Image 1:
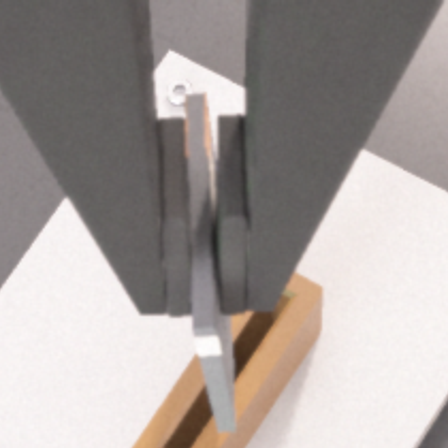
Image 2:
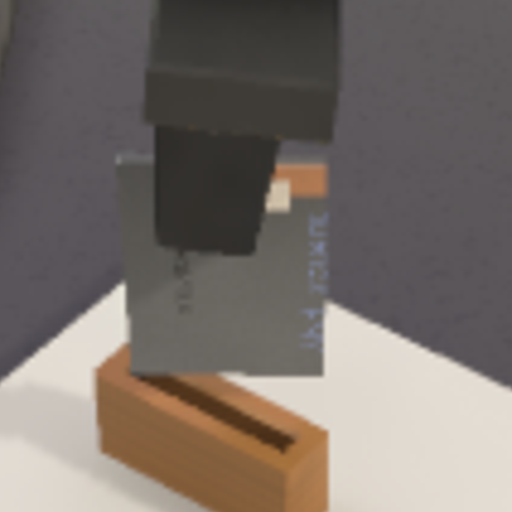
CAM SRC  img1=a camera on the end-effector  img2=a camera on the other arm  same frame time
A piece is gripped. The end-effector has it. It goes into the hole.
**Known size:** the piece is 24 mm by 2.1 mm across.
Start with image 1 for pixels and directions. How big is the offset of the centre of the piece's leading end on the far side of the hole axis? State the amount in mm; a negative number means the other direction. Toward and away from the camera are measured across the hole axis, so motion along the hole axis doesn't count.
2.3
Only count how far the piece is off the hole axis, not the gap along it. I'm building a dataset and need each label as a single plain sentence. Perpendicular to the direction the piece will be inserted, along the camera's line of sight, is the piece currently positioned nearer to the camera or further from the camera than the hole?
It is positioned further from the camera.
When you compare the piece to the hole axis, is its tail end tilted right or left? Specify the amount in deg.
0°
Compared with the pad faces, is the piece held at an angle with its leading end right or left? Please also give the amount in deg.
4° right
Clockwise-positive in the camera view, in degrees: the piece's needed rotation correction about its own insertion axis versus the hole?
35°
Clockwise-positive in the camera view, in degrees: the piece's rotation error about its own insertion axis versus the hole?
-35°
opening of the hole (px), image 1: x=226, y=371
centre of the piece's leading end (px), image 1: x=223, y=337
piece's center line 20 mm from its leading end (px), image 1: x=210, y=264
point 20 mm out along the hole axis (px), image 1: x=214, y=307
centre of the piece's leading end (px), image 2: x=227, y=370
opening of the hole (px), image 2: x=210, y=401
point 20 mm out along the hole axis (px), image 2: x=205, y=278
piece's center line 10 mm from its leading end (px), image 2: x=226, y=308
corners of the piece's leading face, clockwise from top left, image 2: x=132, y=363, x=324, y=366, x=323, y=378, x=130, y=374
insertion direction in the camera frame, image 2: [-0.04, 0.66, 0.75]
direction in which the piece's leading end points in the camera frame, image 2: [-0.04, 0.66, 0.75]
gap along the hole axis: 5.3 mm
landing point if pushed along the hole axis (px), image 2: x=228, y=402
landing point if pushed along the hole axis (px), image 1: x=226, y=353
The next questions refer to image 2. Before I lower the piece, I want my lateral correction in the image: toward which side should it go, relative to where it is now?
The left.
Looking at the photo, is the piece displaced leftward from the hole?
No
